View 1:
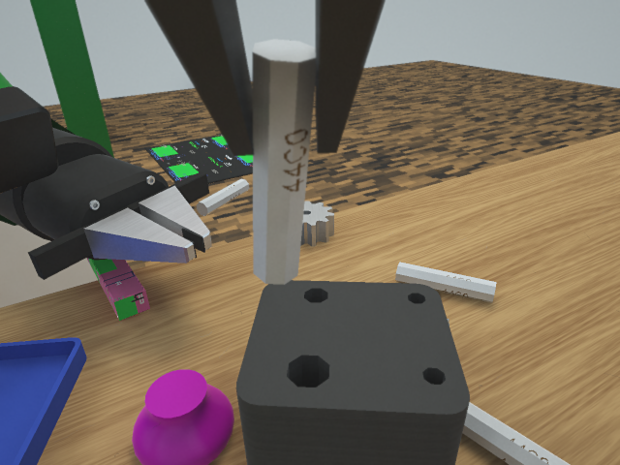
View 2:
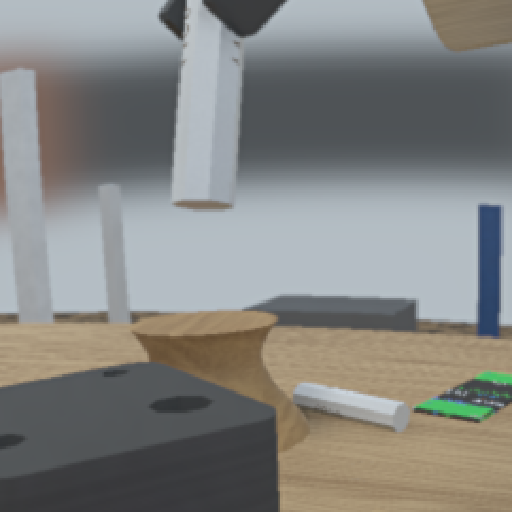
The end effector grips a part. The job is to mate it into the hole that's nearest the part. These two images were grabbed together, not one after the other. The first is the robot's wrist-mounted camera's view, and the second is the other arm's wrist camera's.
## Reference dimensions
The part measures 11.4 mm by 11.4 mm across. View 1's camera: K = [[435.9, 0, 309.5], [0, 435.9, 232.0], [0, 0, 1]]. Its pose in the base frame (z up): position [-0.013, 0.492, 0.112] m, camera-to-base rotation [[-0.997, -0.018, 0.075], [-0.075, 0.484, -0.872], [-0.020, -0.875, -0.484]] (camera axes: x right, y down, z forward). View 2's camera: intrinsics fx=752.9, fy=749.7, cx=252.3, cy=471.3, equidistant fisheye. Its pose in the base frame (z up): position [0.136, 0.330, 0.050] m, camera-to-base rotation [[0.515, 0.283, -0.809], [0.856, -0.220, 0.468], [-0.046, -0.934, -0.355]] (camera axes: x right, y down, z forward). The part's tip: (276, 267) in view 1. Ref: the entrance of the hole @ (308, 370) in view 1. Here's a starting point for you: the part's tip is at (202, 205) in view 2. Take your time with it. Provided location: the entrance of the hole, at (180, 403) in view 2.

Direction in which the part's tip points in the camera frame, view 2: [-0.06, 0.98, 0.17]
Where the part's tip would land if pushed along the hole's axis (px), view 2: (215, 407)

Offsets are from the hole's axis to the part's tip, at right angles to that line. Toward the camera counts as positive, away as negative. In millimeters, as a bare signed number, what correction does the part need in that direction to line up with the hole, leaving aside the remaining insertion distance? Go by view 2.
-4.6

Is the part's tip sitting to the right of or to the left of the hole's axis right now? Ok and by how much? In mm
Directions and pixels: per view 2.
7.0 mm right

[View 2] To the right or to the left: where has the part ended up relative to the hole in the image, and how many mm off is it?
To the right, 7.0 mm
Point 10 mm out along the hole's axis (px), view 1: (307, 346)
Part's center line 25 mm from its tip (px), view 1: (279, 188)

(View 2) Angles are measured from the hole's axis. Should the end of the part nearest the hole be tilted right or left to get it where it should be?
right

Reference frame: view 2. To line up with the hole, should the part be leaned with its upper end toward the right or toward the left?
Its upper end should be leaned toward the left.
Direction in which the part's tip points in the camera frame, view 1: [-0.08, 0.76, 0.64]
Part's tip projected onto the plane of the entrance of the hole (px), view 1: (283, 380)
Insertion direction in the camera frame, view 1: [0.02, 0.87, 0.48]
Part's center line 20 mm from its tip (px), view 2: (209, 109)

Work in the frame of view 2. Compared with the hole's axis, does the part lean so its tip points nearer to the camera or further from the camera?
Nearer
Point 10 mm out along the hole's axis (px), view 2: (177, 357)

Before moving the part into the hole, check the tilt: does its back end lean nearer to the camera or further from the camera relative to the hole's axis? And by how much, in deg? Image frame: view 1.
12 degrees nearer

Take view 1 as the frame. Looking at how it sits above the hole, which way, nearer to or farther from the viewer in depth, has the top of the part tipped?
Toward the viewer

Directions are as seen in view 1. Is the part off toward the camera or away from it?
toward
